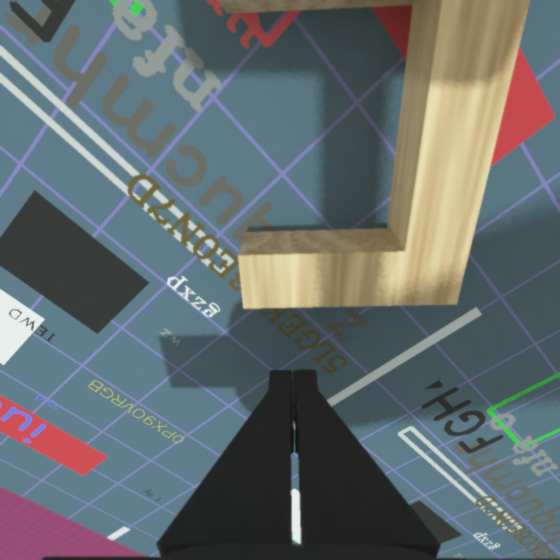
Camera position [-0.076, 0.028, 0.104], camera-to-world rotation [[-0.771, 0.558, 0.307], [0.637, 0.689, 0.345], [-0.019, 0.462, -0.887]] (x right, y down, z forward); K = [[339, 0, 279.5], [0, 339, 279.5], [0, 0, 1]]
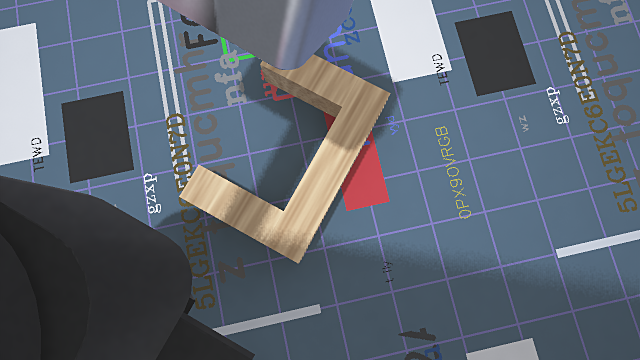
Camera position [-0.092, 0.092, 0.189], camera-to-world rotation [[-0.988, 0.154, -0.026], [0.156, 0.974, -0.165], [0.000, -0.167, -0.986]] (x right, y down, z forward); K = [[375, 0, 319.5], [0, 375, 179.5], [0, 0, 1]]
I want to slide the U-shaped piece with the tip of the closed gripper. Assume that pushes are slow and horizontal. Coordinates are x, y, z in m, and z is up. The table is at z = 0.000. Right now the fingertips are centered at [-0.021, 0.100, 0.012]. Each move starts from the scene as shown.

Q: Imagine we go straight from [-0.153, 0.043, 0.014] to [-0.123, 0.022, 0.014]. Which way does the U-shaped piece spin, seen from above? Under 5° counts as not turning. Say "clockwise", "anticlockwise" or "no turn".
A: anticlockwise

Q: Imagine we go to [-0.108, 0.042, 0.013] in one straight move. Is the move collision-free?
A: No

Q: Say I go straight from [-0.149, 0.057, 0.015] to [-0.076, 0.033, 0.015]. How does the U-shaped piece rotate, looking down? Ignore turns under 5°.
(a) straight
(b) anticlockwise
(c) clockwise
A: b

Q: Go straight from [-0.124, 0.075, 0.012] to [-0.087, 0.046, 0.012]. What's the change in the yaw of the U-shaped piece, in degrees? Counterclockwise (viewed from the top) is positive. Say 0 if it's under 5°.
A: 0

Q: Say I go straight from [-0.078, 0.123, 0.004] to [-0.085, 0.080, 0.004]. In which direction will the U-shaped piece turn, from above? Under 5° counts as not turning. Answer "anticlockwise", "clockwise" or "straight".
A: straight

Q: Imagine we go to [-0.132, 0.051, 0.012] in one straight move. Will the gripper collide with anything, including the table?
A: Yes

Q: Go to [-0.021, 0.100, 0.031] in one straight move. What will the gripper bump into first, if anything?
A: Nothing

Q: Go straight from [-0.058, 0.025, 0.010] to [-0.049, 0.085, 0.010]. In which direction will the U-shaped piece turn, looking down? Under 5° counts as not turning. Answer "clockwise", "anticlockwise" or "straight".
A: anticlockwise

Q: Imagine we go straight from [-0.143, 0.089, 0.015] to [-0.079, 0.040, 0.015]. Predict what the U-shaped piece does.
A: It slides along with almost no turn.

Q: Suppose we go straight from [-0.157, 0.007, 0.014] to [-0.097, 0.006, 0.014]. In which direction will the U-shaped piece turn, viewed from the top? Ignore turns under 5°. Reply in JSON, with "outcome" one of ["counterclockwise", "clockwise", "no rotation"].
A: {"outcome": "counterclockwise"}
